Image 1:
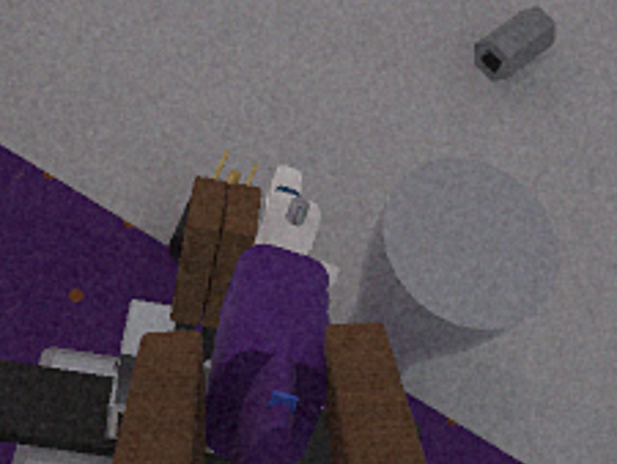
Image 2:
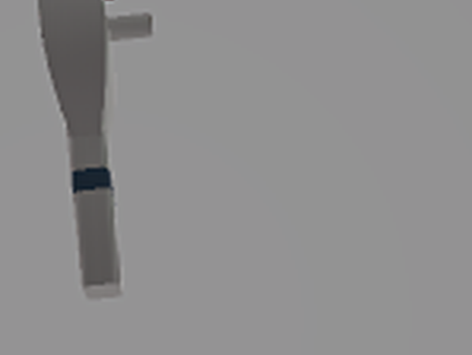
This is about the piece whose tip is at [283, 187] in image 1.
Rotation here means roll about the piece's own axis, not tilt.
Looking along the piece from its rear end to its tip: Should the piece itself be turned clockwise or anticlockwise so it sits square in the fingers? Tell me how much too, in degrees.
anticlockwise, 20 degrees
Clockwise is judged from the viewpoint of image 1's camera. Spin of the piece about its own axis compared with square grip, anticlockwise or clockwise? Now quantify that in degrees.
clockwise, 20 degrees
